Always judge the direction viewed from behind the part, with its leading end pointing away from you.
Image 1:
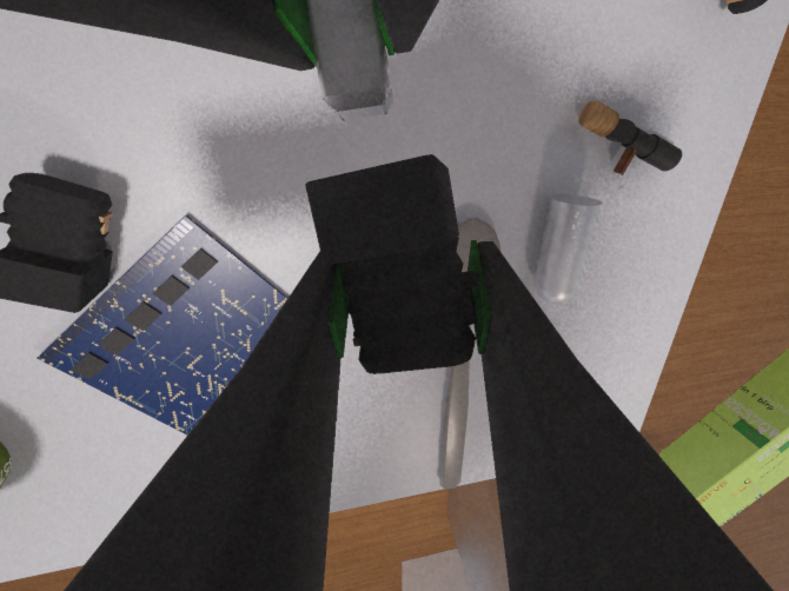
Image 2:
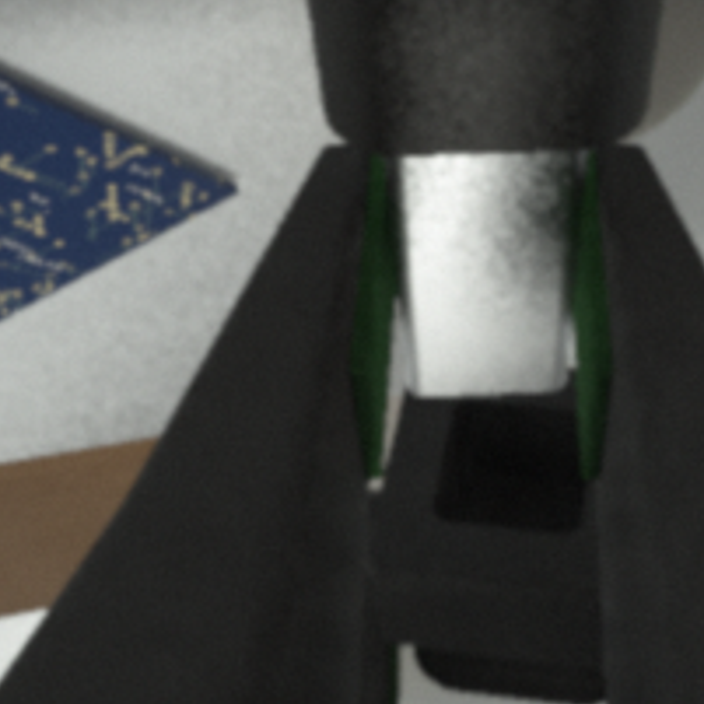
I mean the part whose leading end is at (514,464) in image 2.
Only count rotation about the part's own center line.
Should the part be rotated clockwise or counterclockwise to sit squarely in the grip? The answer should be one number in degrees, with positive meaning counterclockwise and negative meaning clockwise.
-12
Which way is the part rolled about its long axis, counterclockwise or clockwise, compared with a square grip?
Counterclockwise
